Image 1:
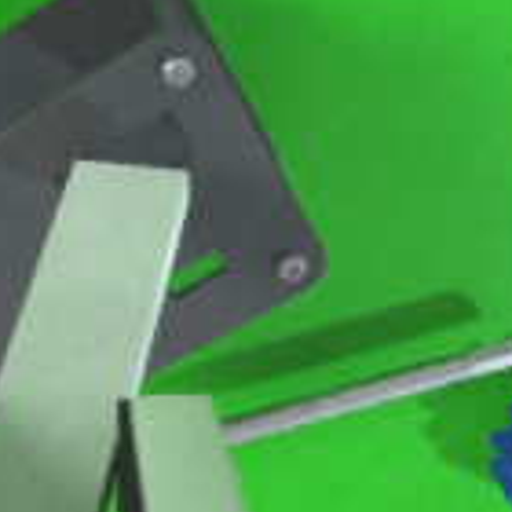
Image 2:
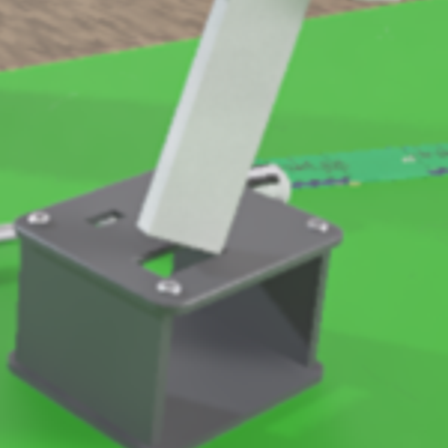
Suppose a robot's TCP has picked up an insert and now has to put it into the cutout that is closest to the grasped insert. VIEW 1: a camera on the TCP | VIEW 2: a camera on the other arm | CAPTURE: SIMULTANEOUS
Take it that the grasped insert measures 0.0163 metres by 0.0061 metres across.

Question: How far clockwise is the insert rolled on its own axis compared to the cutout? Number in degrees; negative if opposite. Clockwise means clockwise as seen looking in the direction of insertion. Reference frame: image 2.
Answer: +29.8

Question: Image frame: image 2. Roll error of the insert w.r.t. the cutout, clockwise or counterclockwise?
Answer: clockwise

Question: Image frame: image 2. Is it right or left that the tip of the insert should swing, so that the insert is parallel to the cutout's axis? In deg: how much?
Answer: 13.3° right

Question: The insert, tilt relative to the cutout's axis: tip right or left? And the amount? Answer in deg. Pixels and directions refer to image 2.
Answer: 13.3° left

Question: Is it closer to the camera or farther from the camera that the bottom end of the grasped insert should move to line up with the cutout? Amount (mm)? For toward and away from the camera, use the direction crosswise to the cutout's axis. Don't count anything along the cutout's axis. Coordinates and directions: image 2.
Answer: 1 mm closer

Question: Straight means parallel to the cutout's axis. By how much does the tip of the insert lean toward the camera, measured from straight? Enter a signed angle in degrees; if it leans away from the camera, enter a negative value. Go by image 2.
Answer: 15.9°

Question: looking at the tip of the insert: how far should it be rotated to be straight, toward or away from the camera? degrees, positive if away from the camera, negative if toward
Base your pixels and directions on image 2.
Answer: +15.9°

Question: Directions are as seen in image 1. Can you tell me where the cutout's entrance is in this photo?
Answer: [126, 167]

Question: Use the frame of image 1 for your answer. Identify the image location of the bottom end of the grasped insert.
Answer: [131, 183]

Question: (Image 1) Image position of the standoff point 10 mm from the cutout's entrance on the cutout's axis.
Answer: [136, 199]

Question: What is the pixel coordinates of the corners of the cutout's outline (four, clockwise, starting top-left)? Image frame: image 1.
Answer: [57, 178], [169, 111], [196, 157], [86, 221]

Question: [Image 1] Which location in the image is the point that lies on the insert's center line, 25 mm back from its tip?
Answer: [97, 294]

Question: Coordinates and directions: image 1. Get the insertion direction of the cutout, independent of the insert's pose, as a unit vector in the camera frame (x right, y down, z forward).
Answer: [-0.09, -0.61, 0.79]

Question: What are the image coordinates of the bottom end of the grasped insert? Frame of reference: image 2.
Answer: [178, 239]

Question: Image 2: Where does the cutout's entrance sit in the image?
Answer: [180, 255]

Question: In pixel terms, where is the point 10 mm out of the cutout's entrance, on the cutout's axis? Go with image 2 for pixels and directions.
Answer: [184, 211]

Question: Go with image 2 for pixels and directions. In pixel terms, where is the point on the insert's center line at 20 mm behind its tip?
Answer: [210, 147]

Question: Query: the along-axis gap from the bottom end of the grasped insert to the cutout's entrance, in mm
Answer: 3

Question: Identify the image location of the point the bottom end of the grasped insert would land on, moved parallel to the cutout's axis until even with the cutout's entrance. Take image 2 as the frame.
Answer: [177, 253]

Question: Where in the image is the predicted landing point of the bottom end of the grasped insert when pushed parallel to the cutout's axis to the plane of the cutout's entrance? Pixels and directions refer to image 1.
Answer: [128, 173]

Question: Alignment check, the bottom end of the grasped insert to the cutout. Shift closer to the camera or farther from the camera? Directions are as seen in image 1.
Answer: closer

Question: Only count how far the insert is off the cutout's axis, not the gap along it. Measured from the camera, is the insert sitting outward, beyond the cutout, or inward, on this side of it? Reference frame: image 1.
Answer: Outward
